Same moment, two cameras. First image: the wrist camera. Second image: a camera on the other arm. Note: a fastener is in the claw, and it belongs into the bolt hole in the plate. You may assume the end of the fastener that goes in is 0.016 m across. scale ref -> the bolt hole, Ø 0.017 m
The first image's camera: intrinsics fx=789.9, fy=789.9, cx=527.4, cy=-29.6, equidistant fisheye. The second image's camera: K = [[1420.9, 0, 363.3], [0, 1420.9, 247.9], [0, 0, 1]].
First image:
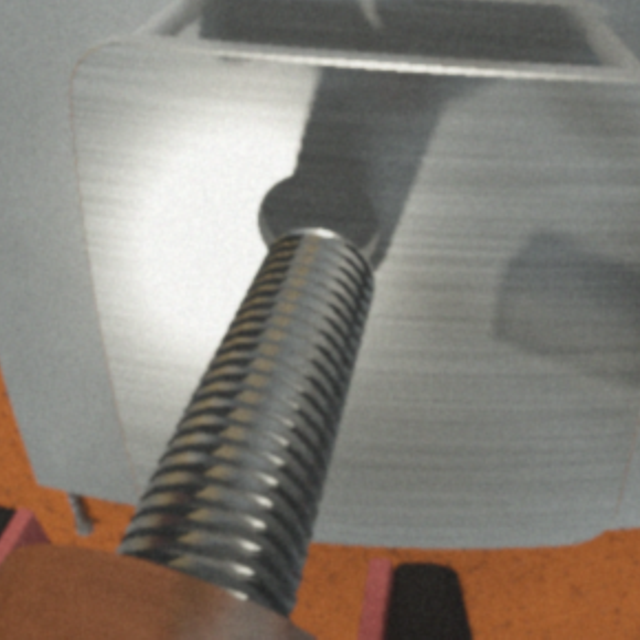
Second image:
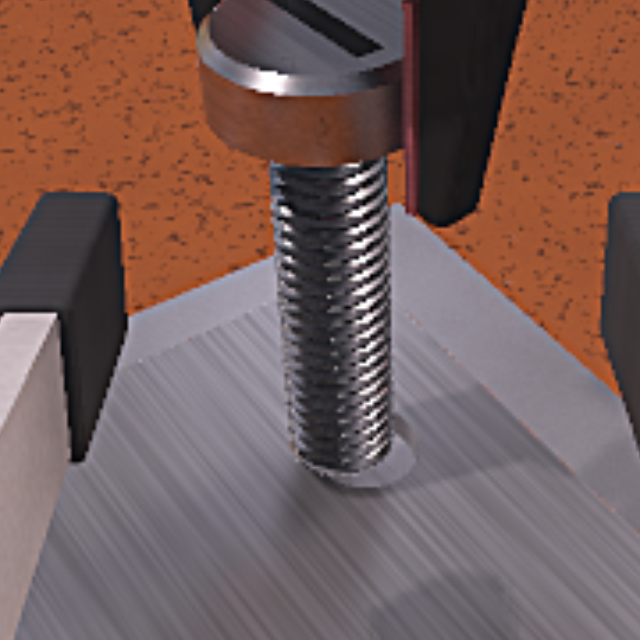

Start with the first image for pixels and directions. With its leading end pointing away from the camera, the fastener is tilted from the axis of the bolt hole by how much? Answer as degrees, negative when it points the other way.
-2
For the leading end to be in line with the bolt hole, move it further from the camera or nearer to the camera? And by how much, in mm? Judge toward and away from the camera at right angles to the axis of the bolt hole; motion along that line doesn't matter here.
4.8 mm nearer
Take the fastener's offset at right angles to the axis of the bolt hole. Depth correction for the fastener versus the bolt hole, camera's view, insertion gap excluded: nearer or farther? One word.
nearer
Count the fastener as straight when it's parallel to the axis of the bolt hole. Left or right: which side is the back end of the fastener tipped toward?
Left
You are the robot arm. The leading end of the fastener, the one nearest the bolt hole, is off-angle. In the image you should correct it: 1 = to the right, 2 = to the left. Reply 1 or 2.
2
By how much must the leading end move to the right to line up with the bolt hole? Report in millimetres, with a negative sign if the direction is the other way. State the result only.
-1.7
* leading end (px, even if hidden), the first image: (319, 275)
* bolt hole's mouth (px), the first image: (316, 226)
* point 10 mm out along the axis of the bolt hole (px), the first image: (307, 264)
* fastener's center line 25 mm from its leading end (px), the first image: (272, 397)
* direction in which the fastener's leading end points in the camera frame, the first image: [-0.02, -0.20, 0.98]
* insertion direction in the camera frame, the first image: [-0.13, -0.19, 0.97]
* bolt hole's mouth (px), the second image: (364, 444)
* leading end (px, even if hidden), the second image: (341, 441)
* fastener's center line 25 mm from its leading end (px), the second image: (335, 312)
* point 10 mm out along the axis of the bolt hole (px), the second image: (367, 400)
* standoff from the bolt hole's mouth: 4.6 mm
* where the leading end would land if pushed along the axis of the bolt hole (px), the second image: (340, 461)
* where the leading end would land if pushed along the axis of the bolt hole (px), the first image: (322, 257)
